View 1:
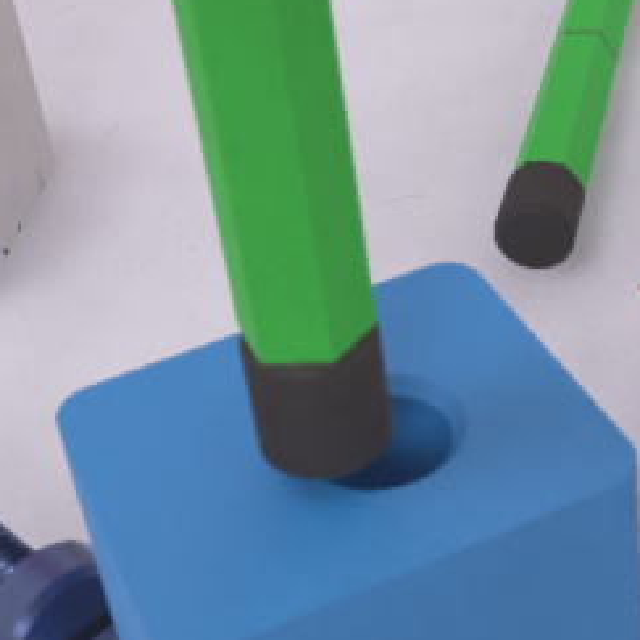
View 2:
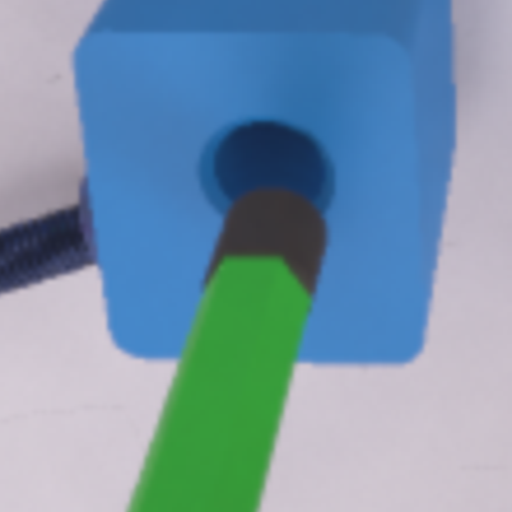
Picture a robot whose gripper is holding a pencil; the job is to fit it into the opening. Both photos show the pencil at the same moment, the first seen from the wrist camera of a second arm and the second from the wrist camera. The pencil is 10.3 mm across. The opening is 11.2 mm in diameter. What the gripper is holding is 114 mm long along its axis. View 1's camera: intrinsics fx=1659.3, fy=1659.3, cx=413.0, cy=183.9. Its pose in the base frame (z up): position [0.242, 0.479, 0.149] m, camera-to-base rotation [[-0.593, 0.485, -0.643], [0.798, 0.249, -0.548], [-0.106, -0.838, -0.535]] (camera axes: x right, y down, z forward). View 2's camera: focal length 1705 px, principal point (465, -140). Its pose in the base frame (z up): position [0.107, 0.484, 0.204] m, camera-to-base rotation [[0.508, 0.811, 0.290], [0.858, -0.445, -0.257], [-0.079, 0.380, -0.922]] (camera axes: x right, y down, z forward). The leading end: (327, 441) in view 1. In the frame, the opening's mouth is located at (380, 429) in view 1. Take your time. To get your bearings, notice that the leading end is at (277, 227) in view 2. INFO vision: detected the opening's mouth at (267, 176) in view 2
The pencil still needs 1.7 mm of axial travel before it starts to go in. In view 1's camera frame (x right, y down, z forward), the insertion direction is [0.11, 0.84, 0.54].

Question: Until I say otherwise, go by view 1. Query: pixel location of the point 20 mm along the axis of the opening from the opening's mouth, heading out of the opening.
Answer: (347, 217)

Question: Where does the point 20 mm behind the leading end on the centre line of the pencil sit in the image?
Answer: (289, 225)

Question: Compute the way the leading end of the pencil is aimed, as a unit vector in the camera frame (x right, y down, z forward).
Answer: [0.10, 0.83, 0.54]

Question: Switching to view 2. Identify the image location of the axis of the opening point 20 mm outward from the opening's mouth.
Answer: (224, 303)

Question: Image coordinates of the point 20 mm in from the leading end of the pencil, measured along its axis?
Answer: (237, 360)

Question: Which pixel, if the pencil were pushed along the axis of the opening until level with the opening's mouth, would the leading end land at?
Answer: (280, 217)

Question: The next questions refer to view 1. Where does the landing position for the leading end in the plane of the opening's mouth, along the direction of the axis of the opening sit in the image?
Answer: (330, 458)

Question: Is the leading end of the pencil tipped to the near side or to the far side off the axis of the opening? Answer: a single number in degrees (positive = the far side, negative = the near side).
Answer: 0

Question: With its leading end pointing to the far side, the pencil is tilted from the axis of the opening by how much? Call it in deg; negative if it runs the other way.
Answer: 0

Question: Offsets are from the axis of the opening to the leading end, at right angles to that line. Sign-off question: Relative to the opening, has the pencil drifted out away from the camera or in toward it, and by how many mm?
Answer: In toward the camera, 2 mm

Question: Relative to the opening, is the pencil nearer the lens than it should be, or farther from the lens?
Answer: Nearer

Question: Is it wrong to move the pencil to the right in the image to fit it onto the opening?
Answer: No

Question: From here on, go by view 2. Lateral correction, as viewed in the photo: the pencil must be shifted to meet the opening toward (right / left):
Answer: Left
